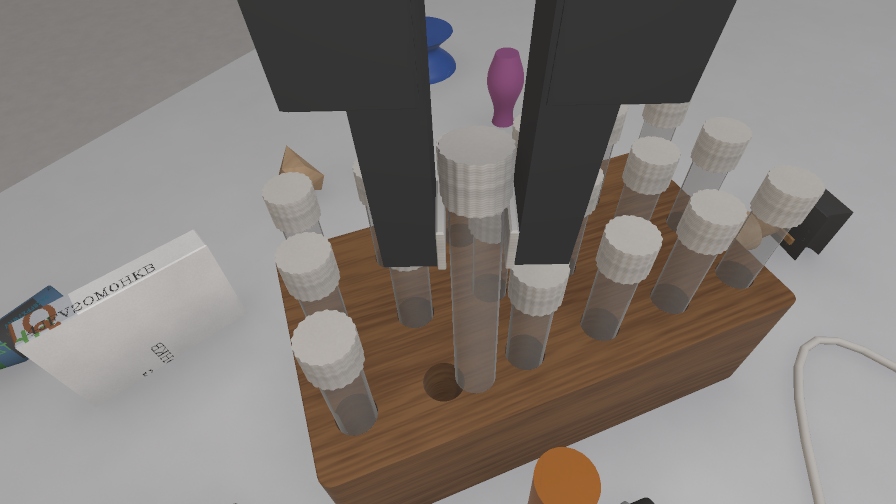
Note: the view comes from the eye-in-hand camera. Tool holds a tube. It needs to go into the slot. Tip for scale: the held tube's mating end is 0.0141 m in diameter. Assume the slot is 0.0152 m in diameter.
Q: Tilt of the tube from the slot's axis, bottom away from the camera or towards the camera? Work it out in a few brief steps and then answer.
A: If it were straight, the tube would be seen about 27° from end-on
It's seen about 33° from end-on
Its rear end leans 33 - 27 = 6° away from the camera, so its bottom points towards the camera
Answer: Towards

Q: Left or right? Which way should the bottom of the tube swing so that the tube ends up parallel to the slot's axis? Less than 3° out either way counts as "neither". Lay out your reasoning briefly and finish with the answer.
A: Bottom at [475, 377]
50 mm back along its center line: [475, 277]
If it were straight, that would be at [477, 292]
The difference has a component of 0.8 px left
At about 3.58 px/mm, that's 0.8 / 3.58 = 0.2 mm
Its rear end leans asin(0.2 / 50) = 0° that way
Answer: neither

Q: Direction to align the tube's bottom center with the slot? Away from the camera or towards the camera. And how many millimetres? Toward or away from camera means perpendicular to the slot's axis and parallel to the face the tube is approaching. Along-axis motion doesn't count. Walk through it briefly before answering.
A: Bottom at [475, 377], slot at [443, 381]
Gap along the axis ≈ 6.3 mm
Pushed straight in, it lands at [475, 385]
Its miss has a component of 4.1 px towards the camera
Scale that way ≈ 2.56 px/mm
Offset = 4.1 / 2.56 = 1.6 mm
Answer: Away, 1.6 mm

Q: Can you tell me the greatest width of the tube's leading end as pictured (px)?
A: 36 px

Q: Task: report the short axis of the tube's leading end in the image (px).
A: 31 px

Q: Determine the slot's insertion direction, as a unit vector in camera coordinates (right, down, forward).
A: [0.03, 0.66, 0.75]
